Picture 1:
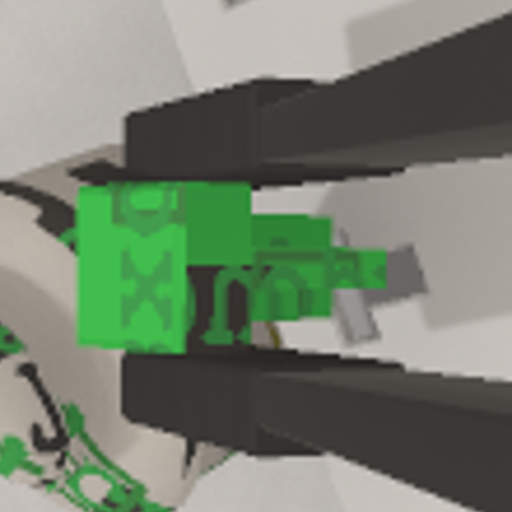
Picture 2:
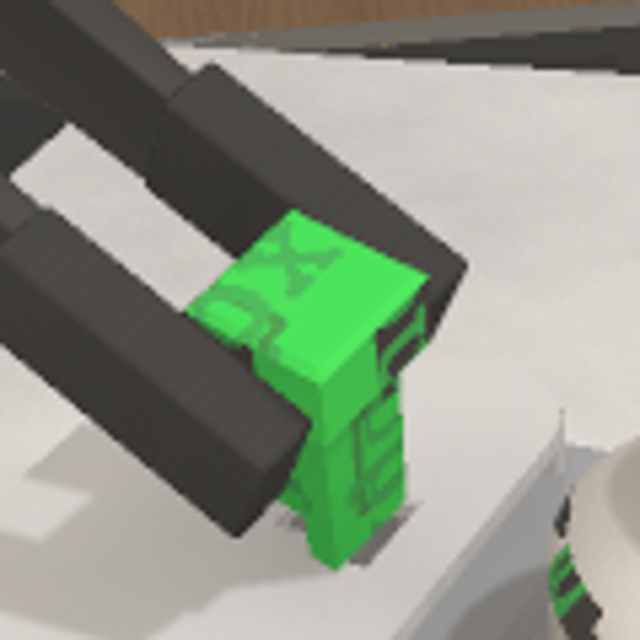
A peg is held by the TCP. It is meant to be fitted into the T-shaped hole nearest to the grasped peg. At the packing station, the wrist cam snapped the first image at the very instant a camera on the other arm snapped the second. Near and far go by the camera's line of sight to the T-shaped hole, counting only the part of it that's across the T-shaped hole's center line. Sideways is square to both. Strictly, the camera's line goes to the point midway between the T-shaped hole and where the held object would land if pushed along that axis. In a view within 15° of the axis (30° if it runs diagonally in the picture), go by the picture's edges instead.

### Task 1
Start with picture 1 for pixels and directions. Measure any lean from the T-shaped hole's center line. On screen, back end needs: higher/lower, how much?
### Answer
Lower, 19°
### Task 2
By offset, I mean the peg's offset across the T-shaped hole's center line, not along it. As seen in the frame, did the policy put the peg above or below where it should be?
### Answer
Above
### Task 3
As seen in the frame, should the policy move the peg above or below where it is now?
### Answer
Below
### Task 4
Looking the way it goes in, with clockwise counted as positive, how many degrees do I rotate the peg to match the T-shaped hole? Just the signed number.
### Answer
-13
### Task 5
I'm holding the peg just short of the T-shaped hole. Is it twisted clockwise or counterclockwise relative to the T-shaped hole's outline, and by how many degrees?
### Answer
Clockwise, 13 degrees.
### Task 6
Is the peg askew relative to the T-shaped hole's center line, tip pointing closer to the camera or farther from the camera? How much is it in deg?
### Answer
5° closer
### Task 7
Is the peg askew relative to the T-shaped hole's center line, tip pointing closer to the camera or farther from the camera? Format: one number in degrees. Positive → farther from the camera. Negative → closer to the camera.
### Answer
-5
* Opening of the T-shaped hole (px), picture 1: (371, 282)
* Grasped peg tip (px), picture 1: (346, 267)
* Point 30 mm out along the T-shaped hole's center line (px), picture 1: (245, 353)
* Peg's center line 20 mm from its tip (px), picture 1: (233, 267)
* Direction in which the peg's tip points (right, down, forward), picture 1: [0.73, 0.00, 0.68]
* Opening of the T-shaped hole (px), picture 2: (336, 520)
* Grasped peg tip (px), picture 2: (327, 509)
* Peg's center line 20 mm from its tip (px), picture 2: (316, 395)
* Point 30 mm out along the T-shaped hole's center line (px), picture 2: (322, 294)
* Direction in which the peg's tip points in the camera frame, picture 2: [0.11, 0.62, 0.77]
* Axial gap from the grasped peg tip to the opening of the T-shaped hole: 3.5 mm
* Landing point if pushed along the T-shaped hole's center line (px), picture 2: (329, 534)
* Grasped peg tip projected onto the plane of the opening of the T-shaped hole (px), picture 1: (359, 260)
